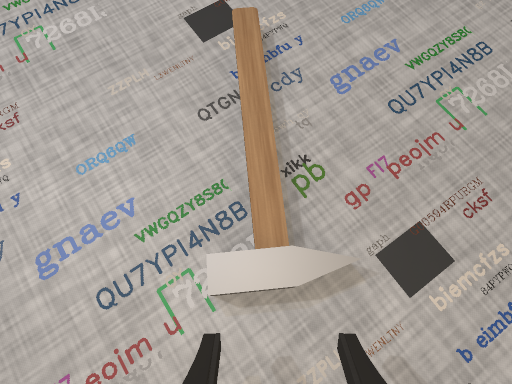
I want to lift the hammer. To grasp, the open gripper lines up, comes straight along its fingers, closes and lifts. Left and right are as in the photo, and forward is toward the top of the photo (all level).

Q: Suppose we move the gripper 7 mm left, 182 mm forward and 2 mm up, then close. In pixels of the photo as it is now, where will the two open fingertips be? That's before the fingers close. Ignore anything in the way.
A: (219, 3) and (300, 4)

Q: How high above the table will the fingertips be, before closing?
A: 43 mm

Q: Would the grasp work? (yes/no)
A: no

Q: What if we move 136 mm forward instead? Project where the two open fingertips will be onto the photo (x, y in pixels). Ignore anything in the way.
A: (229, 70) and (316, 70)

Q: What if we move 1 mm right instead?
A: (222, 340) and (339, 340)
